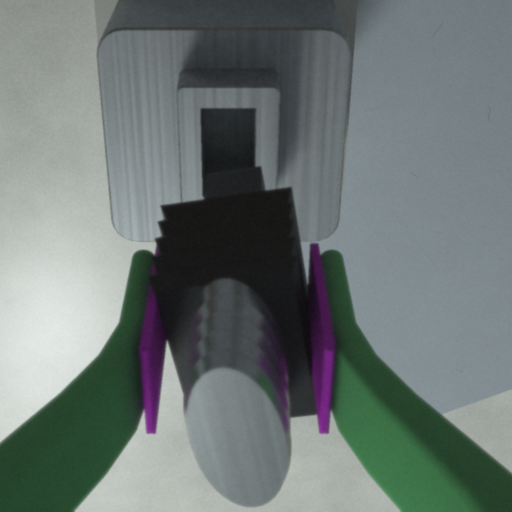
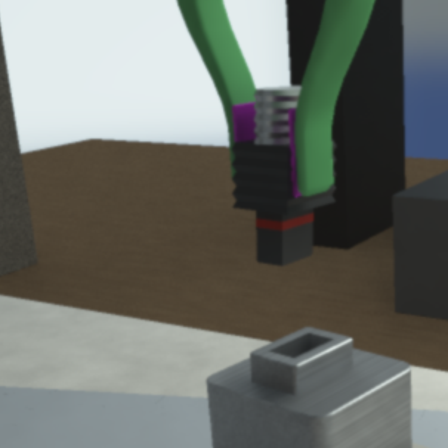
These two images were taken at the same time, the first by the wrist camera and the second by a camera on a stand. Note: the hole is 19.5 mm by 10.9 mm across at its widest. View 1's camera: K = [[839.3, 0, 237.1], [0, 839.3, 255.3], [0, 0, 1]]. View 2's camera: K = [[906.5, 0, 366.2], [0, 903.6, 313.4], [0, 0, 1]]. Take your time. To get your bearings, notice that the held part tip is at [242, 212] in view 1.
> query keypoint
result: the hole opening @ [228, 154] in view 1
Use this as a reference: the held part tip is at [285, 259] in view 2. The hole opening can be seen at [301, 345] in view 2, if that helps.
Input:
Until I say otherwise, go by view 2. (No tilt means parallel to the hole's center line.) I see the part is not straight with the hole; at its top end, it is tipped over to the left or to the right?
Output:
It is tipped to the right.

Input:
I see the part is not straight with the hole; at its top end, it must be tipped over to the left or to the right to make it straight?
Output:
It must be tipped to the left.

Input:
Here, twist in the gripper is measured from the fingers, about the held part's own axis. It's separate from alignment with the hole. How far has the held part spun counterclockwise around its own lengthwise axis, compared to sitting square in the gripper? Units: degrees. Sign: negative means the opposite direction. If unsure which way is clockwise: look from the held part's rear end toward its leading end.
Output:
10

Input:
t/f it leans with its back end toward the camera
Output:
false

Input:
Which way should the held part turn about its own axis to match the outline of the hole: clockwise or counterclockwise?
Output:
clockwise
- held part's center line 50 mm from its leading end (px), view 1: [238, 434]
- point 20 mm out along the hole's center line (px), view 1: [227, 200]
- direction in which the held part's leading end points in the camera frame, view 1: [0.02, -0.58, 0.81]
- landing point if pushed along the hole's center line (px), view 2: [290, 345]
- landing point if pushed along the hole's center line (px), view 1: [242, 143]

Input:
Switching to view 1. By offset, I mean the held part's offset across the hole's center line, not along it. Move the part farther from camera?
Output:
Yes

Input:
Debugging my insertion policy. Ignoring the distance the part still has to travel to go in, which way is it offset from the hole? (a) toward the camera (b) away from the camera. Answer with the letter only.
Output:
a
